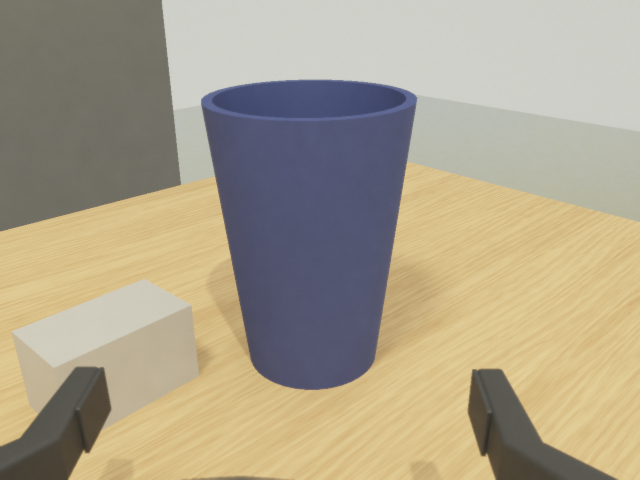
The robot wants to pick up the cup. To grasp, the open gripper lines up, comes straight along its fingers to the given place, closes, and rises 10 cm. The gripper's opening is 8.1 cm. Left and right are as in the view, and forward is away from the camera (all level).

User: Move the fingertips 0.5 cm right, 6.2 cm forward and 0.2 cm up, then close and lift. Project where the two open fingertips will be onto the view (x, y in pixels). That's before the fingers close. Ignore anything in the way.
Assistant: [186, 261] and [442, 262]

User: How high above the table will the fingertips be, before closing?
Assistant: 5.2 cm

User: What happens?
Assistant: It slips out as the fingers close.
